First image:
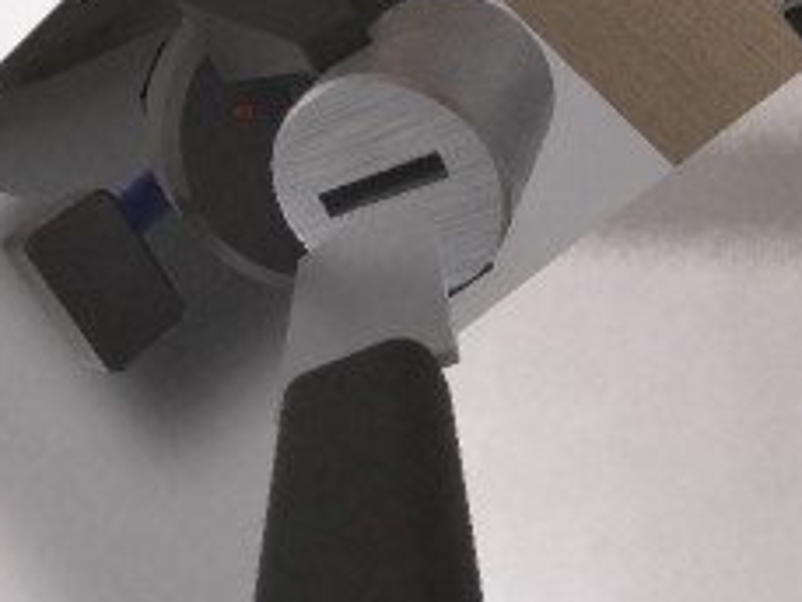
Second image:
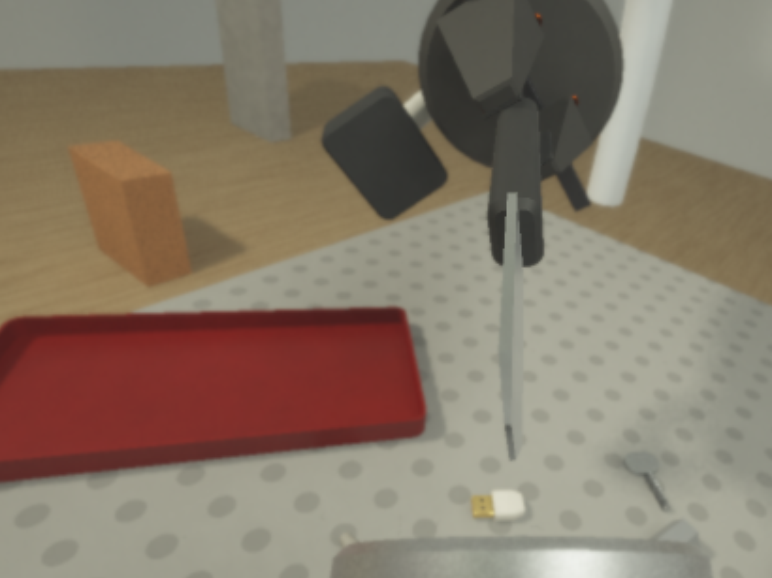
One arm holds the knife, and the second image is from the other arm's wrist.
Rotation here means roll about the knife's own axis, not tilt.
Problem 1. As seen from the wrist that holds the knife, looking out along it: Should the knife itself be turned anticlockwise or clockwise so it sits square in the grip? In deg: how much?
24.2° clockwise

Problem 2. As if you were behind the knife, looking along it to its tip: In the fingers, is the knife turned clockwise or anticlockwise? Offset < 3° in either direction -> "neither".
Anticlockwise

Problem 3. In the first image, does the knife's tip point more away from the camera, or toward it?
Away

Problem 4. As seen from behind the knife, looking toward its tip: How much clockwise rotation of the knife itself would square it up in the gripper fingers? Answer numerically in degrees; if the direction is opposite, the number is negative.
24.2

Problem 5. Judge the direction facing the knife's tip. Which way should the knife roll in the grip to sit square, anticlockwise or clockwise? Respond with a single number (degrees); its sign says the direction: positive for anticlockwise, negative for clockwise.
24.2
